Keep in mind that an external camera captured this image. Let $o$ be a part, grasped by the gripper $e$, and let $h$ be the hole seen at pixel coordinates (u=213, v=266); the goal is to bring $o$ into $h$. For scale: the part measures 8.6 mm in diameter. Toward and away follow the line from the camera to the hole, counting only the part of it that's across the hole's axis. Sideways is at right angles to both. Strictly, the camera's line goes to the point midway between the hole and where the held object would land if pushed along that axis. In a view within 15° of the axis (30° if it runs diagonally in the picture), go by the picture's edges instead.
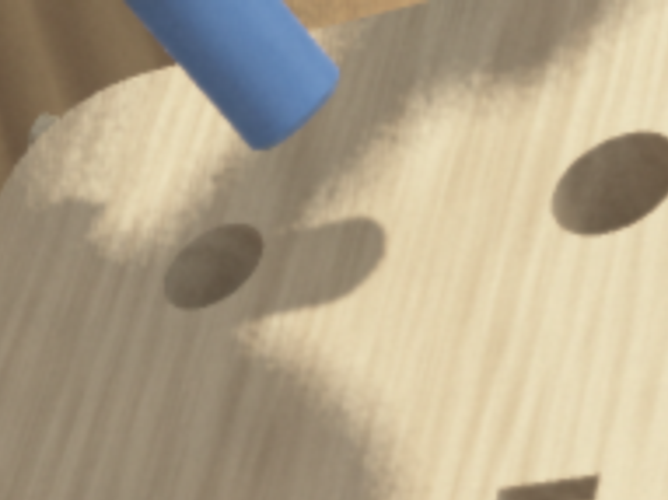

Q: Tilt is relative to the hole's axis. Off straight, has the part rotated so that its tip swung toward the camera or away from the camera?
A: Toward the camera

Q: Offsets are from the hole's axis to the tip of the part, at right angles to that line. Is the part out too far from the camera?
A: No

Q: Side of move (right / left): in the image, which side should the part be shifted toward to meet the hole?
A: Left

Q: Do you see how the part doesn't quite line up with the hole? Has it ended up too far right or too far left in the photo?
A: It's ended up too far right.

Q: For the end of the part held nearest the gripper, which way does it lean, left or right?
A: left
